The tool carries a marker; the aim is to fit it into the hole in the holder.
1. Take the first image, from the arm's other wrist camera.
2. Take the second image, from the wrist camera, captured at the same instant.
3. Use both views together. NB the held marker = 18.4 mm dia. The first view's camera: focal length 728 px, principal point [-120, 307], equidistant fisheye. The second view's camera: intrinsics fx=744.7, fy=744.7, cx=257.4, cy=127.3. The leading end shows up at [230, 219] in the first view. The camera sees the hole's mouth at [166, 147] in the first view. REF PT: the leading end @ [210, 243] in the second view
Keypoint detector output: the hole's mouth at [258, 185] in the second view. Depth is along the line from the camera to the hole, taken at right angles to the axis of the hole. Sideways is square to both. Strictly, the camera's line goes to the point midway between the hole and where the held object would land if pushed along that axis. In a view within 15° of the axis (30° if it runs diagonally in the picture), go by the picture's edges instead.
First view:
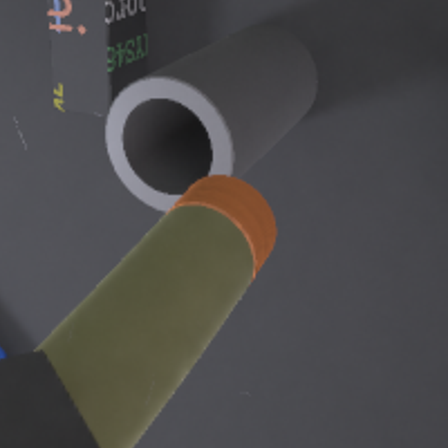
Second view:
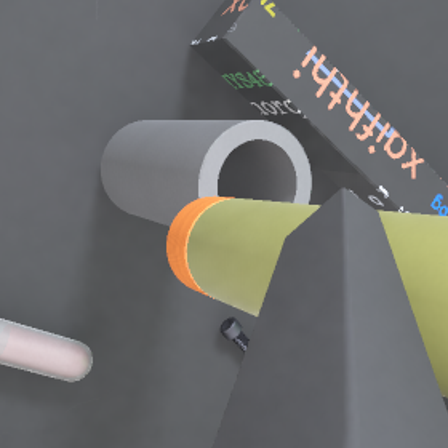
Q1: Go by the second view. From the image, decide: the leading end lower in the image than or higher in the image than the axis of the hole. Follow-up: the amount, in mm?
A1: lower, 14 mm
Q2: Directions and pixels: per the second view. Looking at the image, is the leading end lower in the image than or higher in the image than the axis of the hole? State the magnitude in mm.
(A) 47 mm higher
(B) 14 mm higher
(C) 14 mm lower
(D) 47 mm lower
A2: C
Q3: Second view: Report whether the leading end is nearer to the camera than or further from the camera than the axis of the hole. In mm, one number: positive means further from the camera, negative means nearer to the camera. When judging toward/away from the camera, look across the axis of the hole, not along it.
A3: -14
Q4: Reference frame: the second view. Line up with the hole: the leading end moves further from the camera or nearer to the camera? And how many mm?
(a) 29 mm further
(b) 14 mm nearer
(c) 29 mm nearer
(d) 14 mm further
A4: d
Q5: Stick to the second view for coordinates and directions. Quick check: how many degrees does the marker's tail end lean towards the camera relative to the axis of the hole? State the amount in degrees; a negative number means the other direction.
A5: +6
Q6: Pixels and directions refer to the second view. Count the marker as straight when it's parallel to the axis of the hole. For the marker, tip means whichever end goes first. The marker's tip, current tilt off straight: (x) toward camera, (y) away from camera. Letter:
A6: y
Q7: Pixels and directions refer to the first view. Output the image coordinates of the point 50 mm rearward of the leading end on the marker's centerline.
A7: [86, 395]
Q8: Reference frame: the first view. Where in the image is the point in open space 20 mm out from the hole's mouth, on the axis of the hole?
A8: [117, 181]
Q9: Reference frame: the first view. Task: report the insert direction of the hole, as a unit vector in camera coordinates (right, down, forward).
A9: [0.71, -0.46, 0.54]
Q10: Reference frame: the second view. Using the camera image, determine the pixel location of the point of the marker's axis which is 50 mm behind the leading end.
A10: [345, 277]
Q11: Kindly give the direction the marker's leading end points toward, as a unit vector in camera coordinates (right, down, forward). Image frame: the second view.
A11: [-0.42, 0.05, 0.91]
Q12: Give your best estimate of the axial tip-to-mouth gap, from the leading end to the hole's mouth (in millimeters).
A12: 10 mm
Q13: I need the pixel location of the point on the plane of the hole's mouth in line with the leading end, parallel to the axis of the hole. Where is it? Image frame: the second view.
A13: [188, 236]
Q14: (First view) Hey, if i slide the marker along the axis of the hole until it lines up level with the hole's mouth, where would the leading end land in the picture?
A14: [249, 199]
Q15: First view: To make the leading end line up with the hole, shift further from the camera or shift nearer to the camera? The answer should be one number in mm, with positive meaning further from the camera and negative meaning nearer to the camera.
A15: +7
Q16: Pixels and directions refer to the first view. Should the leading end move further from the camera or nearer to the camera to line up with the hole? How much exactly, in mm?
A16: further, 7 mm
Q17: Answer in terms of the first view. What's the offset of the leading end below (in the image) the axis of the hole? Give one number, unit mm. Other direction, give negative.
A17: +18
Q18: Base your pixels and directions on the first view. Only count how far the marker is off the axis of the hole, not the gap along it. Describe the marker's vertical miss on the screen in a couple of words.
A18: Too far down
